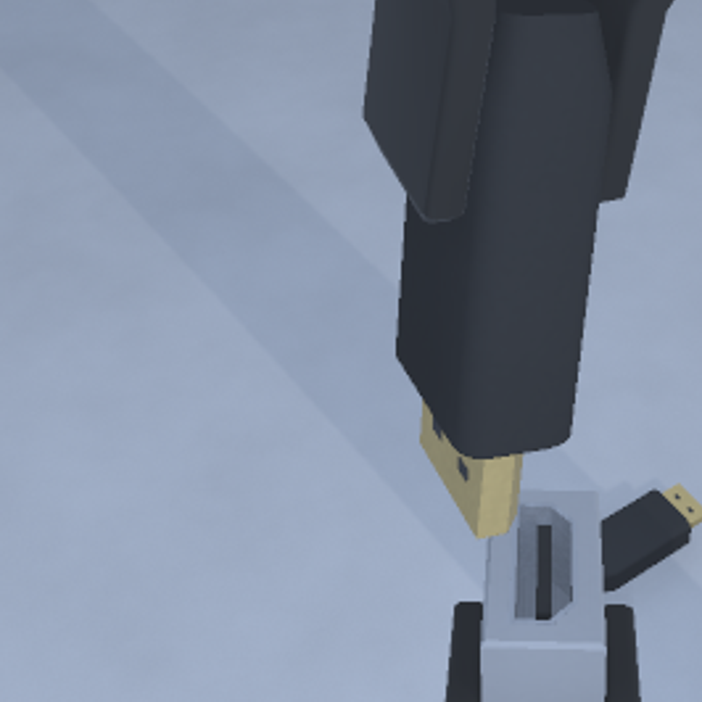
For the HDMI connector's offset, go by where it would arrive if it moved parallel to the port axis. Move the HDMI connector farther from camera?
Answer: Yes
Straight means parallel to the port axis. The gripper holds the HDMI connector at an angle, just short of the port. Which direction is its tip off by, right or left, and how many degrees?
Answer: Left, 5 degrees
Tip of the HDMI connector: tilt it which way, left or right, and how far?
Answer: 5° to the right
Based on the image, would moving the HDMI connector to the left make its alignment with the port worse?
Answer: Yes
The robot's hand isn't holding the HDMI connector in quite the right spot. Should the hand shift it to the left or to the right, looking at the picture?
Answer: It should shift it to the right.
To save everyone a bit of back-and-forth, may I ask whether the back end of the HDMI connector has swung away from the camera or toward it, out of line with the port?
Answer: Away
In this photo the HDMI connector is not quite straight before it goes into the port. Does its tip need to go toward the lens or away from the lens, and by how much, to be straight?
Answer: Away from the lens, 4°
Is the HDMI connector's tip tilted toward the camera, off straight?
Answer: Yes.
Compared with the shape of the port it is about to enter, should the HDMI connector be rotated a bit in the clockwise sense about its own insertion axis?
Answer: Yes
